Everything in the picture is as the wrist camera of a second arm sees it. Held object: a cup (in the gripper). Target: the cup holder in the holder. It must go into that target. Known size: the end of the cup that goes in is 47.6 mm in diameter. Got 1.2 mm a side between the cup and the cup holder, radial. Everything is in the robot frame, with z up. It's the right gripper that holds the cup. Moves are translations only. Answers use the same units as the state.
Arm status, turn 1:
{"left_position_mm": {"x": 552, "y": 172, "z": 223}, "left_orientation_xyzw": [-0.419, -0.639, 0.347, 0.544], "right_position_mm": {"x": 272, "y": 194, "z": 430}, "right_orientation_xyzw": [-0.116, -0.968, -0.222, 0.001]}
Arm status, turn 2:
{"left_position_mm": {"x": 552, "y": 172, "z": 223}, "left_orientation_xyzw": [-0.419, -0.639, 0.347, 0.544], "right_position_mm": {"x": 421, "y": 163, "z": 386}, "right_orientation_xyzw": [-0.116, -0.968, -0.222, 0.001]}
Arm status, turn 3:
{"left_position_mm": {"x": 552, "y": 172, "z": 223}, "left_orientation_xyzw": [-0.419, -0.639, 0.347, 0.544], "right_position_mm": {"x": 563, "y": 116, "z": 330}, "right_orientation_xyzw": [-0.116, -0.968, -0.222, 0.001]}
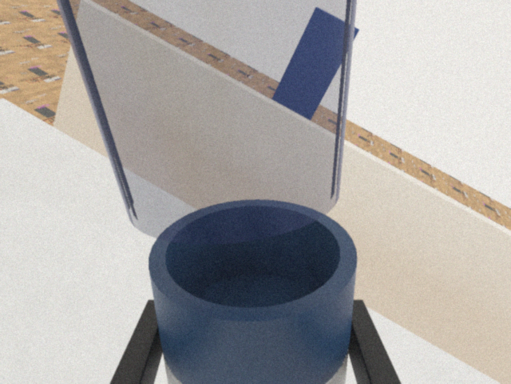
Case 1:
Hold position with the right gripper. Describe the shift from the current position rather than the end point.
{"x": 0, "y": 0, "z": 0}
